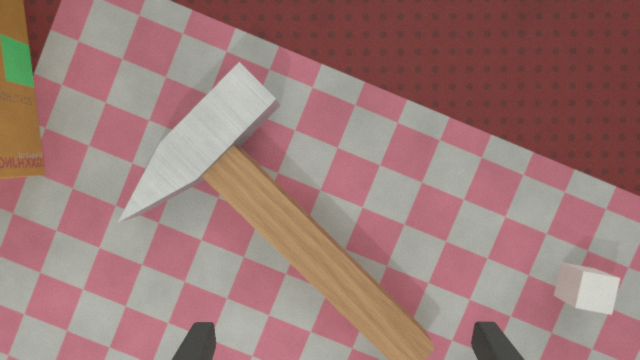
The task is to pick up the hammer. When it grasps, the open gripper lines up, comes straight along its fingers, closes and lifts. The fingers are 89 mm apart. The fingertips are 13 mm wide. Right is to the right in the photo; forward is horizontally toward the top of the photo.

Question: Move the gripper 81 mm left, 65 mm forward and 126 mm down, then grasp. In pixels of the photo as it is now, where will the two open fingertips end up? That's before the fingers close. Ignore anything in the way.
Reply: (134, 152) and (273, 152)

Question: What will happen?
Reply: It slips out of the fingers as they lift.
